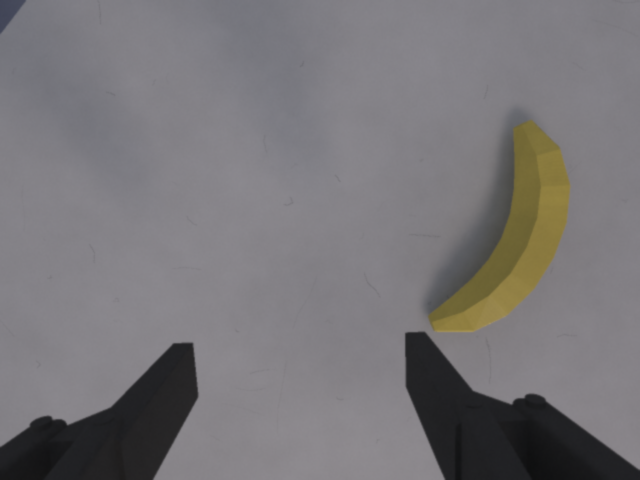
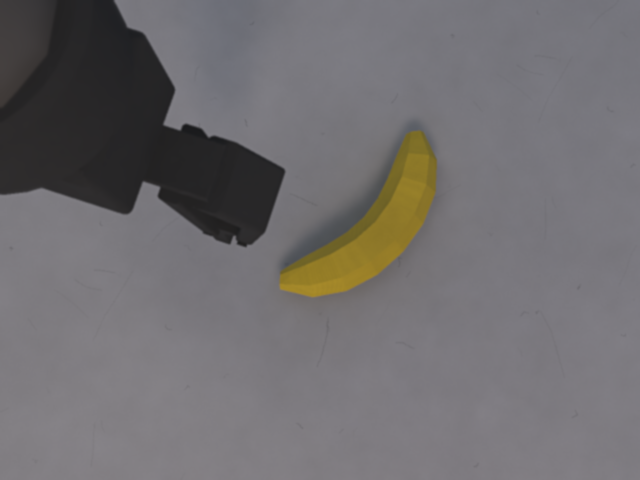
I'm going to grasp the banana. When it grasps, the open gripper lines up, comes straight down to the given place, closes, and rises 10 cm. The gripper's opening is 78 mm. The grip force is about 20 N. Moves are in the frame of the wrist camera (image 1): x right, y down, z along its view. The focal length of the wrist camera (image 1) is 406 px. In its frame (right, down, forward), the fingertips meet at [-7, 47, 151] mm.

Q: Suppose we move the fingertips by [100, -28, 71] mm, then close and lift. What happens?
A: It's held firmly, and lifts cleanly.

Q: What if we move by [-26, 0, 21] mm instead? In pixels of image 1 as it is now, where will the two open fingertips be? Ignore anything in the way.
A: [149, 354] and [333, 346]

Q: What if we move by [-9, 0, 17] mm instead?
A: [186, 357] and [374, 348]

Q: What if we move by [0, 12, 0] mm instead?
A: [196, 403] and [405, 393]

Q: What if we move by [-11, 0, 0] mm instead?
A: [167, 370] and [376, 360]

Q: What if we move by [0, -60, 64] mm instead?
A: [232, 219] and [379, 212]

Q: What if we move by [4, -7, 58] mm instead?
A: [237, 321] and [388, 314]

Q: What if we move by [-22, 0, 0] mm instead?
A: [137, 370] and [346, 360]
